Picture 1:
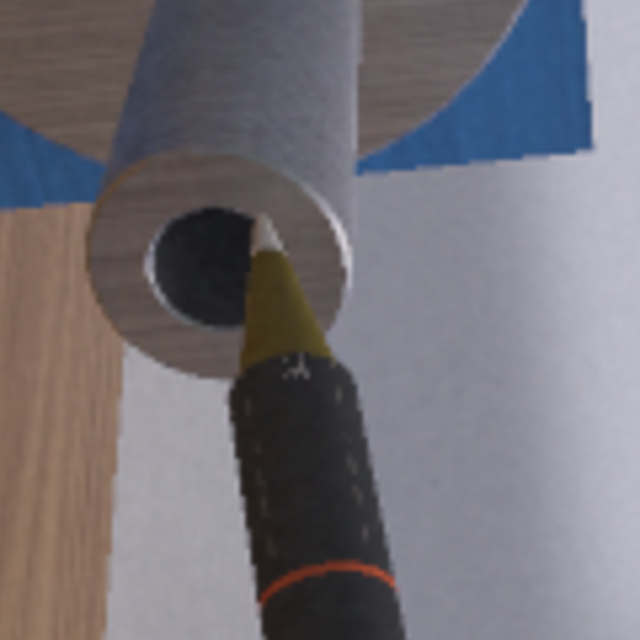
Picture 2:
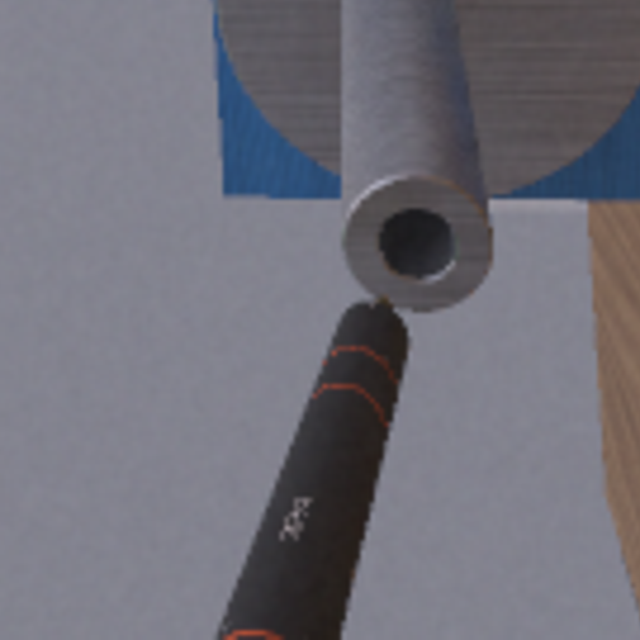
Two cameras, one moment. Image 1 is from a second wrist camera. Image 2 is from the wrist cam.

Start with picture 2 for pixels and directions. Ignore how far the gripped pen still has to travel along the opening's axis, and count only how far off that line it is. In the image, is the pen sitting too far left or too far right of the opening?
Left

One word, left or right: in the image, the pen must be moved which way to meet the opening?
right

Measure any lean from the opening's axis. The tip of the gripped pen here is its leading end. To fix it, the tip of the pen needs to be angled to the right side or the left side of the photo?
It needs to be angled to the left side.

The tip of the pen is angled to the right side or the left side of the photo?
It is angled to the right side.

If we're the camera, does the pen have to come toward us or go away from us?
toward us

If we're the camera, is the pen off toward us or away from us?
away from us

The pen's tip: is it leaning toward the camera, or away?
away
